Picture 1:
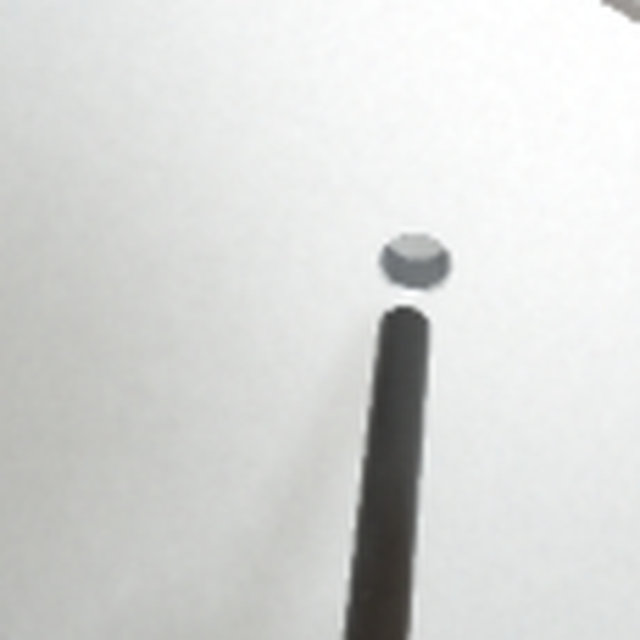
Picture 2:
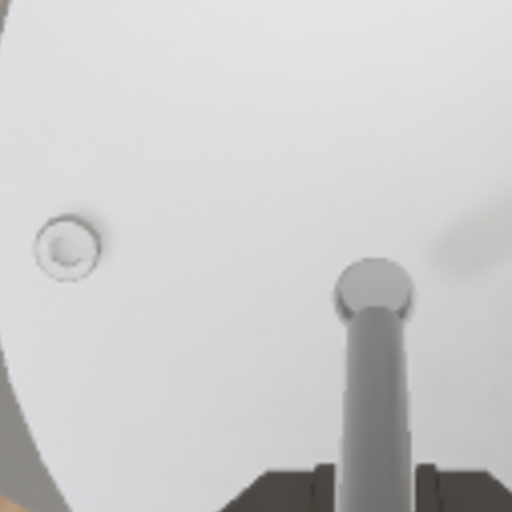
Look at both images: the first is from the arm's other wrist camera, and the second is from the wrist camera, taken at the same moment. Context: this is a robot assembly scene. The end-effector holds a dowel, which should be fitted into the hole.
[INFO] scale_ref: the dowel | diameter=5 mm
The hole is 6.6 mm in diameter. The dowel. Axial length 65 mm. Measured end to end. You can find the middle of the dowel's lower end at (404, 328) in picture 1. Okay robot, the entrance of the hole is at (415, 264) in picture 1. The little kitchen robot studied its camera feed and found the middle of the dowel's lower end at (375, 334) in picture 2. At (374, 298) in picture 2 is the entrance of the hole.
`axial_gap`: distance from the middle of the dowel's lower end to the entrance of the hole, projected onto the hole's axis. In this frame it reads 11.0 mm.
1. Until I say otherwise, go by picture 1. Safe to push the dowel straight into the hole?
Yes. It's lined up and straight, so push it straight in.
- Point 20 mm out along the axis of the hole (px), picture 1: (403, 392)
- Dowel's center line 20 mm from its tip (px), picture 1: (391, 471)
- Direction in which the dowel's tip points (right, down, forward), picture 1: [0.00, -0.46, 0.89]
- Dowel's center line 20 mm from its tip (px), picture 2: (375, 396)
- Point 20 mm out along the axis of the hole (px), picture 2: (375, 354)
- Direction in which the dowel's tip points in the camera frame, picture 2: [0.00, -0.27, 0.96]
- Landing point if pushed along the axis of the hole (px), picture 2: (375, 304)
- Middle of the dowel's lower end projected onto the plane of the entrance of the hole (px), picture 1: (411, 261)
